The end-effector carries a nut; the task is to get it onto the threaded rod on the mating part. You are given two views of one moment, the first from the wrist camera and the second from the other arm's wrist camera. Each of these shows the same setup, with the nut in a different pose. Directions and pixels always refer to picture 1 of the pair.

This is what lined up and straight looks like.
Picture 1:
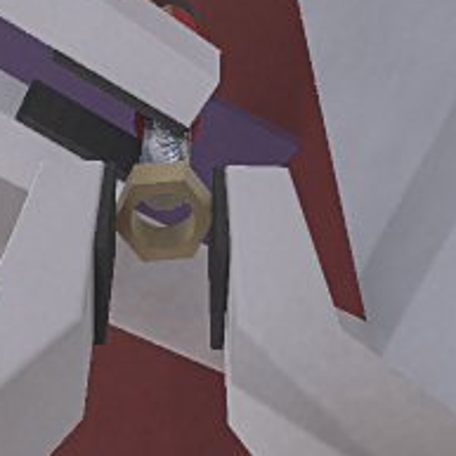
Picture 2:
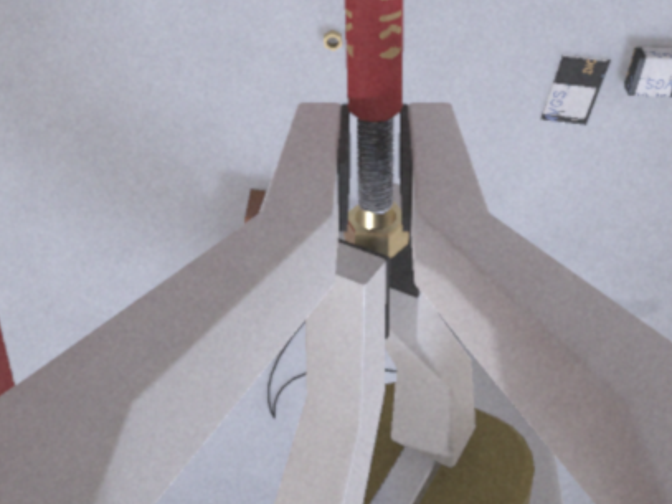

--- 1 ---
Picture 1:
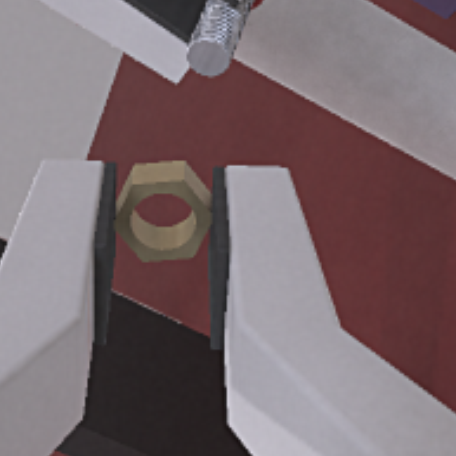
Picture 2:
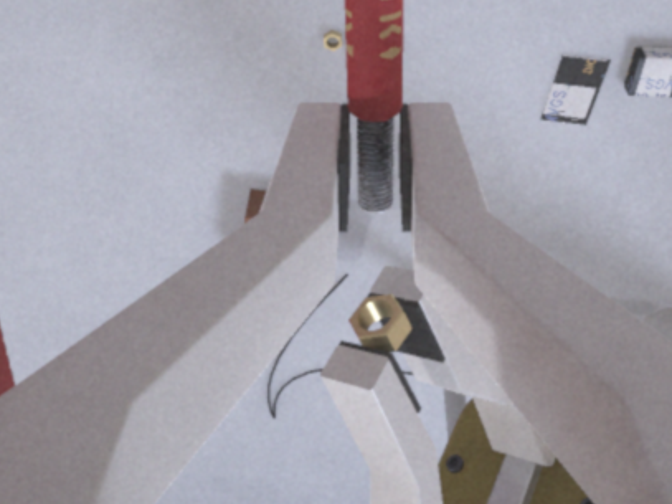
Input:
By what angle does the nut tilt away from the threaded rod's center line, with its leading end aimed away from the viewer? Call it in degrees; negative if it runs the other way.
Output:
18

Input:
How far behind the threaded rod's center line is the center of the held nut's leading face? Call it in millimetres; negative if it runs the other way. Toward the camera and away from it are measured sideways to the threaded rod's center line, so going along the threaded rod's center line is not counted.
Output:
0.6

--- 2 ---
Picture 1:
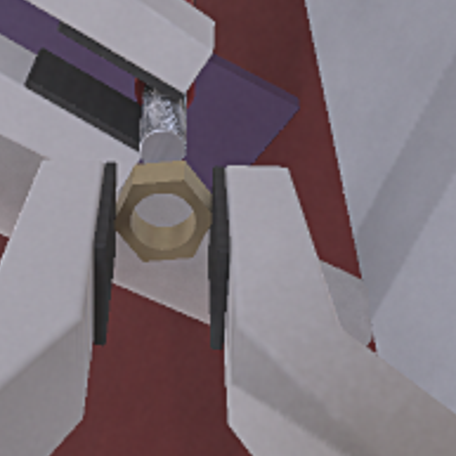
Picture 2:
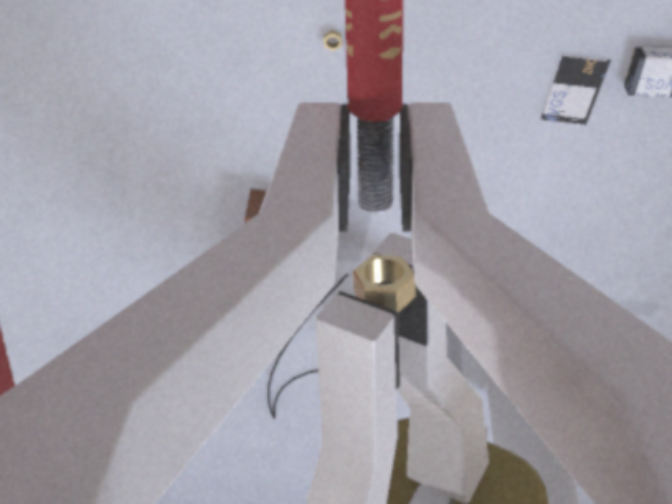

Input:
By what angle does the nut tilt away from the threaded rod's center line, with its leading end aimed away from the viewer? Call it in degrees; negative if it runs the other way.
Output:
2

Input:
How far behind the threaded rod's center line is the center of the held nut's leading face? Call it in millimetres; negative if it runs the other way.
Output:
-1.3

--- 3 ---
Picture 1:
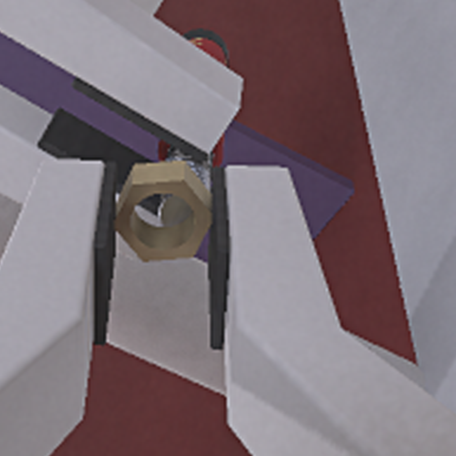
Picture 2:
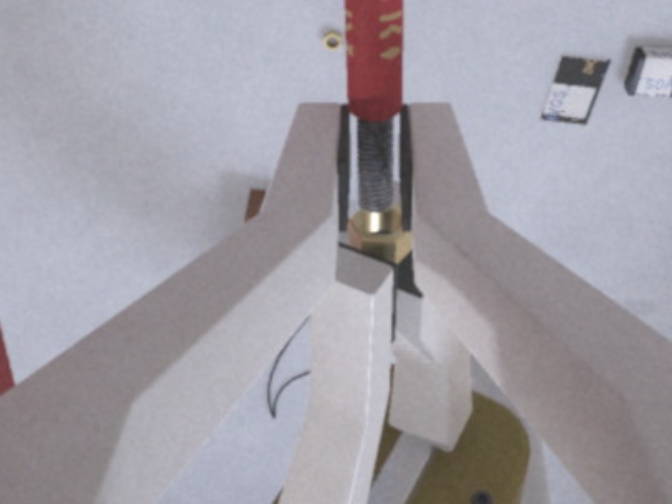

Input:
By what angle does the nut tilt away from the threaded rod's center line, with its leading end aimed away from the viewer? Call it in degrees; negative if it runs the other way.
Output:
-2

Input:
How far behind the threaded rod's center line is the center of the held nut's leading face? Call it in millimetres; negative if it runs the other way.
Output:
-2.2

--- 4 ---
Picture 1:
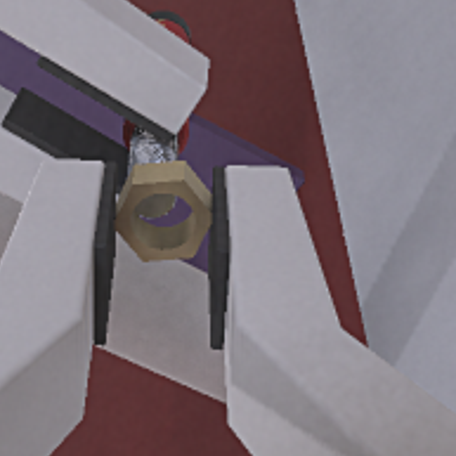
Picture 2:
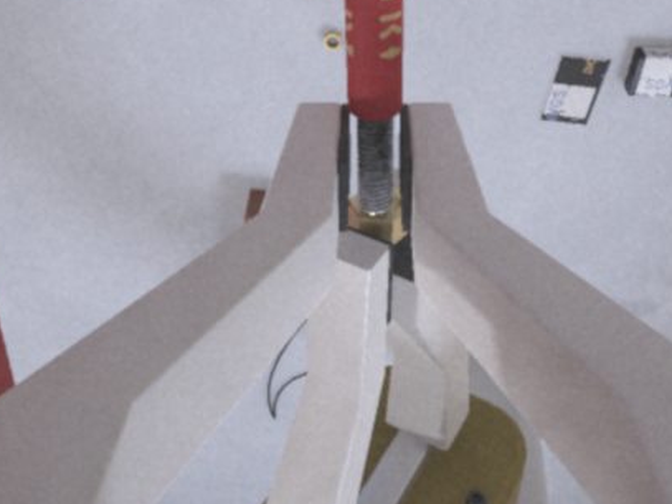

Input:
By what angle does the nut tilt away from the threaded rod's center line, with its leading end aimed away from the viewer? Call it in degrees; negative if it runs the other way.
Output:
-2

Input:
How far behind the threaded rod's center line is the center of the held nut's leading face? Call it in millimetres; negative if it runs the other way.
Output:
0.0

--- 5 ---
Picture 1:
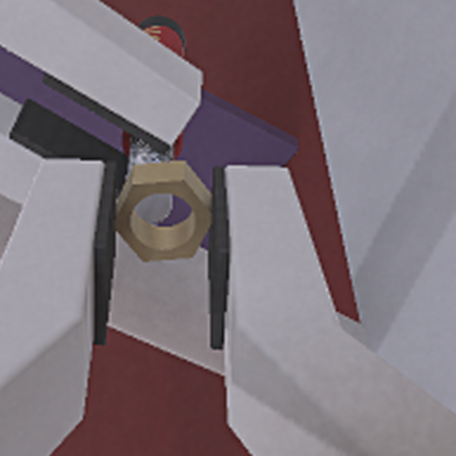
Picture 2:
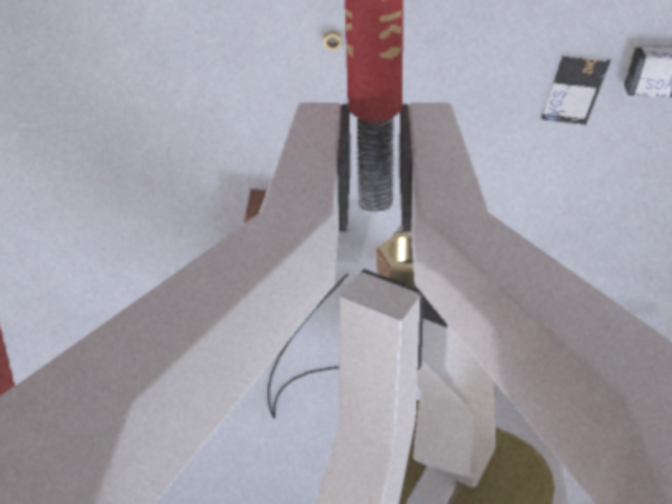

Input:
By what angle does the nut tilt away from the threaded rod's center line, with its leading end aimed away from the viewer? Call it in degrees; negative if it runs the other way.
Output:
0

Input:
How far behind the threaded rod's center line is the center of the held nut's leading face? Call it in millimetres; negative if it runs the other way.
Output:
-5.4
